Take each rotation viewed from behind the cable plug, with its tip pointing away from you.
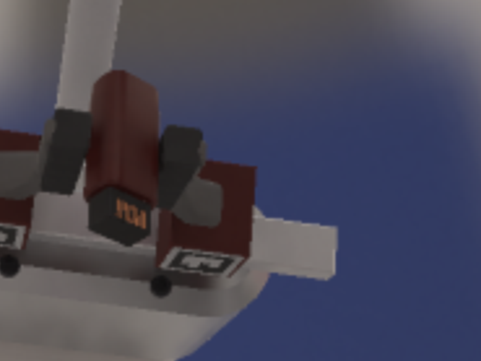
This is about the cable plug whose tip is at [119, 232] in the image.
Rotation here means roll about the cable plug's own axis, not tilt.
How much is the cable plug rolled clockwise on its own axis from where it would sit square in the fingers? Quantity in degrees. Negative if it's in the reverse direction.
-28

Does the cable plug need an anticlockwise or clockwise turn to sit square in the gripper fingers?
clockwise
